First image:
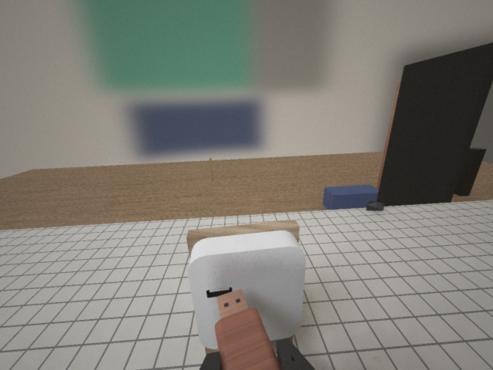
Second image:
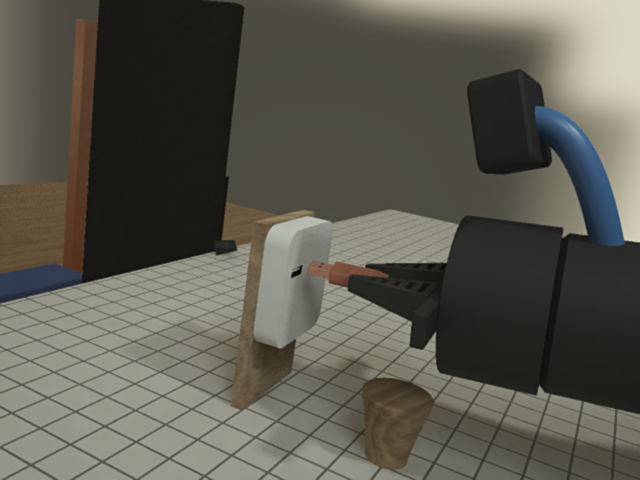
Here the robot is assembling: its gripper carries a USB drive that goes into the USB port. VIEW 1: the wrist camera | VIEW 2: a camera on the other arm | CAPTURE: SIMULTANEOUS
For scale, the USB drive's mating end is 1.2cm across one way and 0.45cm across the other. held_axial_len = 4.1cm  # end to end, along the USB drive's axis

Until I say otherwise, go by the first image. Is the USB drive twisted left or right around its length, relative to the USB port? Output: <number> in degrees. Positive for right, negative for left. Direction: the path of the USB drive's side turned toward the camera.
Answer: -2
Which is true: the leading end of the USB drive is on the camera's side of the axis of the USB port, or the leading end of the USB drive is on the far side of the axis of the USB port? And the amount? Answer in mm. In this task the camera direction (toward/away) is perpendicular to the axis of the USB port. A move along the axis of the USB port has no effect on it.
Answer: 3.2 mm to the camera's side
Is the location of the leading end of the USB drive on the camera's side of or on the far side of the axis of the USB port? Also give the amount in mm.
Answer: 3.2 mm to the camera's side
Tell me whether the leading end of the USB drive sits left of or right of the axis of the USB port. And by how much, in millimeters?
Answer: 4.7 mm right
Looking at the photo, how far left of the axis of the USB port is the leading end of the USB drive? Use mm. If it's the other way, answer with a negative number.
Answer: -4.7
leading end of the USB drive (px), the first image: [229, 295]
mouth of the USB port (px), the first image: [219, 292]
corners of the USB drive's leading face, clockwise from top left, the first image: [216, 296], [241, 288], [242, 294], [217, 303]
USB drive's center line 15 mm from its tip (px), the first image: [238, 326]
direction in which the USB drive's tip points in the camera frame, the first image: [-0.32, -0.34, 0.88]
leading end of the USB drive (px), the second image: [310, 266]
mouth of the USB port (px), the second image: [296, 271]
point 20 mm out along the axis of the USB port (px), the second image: [331, 281]
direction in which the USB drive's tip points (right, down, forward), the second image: [-0.96, -0.21, 0.17]
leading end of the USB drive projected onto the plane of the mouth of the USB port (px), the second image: [301, 264]
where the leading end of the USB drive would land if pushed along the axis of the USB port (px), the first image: [229, 286]
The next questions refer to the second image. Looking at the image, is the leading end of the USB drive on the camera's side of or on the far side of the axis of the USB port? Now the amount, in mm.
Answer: 3.8 mm to the far side
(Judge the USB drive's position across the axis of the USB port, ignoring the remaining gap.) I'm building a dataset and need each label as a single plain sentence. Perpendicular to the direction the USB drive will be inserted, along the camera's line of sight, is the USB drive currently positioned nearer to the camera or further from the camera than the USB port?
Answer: It is positioned further from the camera.
